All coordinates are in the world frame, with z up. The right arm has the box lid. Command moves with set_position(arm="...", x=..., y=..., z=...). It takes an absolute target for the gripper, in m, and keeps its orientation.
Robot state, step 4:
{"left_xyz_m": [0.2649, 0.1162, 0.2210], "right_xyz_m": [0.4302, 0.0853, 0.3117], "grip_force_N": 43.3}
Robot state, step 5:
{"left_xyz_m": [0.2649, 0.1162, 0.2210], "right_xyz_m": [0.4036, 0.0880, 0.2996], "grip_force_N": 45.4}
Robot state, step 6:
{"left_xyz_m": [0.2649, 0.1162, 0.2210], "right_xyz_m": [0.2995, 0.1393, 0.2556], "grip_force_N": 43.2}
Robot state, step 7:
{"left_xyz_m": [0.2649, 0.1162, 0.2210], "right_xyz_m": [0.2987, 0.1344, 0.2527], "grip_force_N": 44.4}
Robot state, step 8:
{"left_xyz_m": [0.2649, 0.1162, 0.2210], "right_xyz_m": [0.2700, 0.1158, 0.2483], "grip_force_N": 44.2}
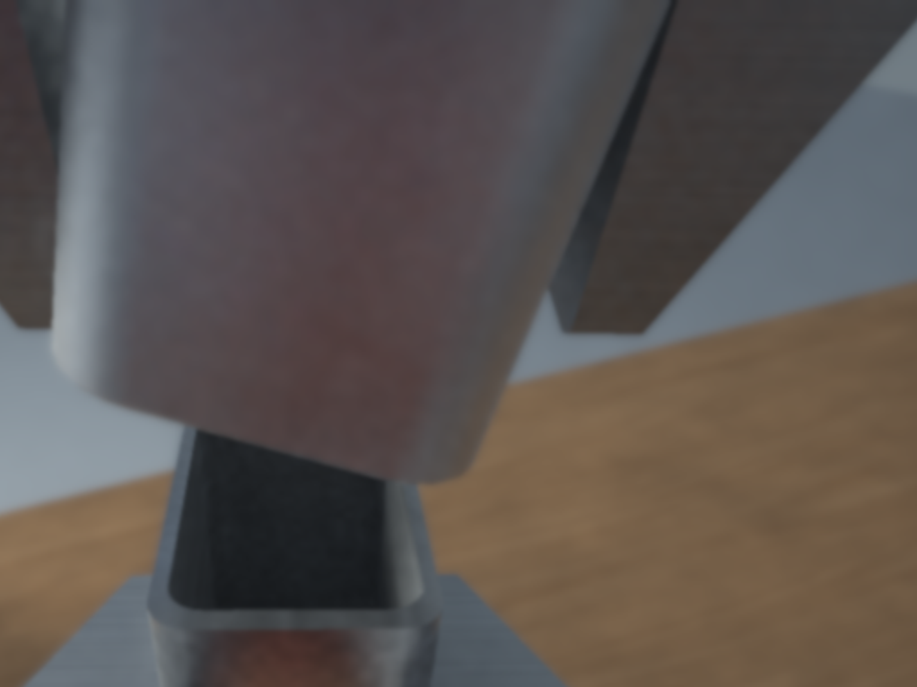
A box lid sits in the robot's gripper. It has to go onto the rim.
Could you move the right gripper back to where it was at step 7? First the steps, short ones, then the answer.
Now at [0.2700, 0.1158, 0.2483]
Move by [0.0287, 0.0186, 0.0044]
x: 0.2700 + 0.0287 = 0.2987
y: 0.1158 + 0.0186 = 0.1344
z: 0.2483 + 0.0044 = 0.2527
Final answer: set_position(arm="right", x=0.2987, y=0.1344, z=0.2527)
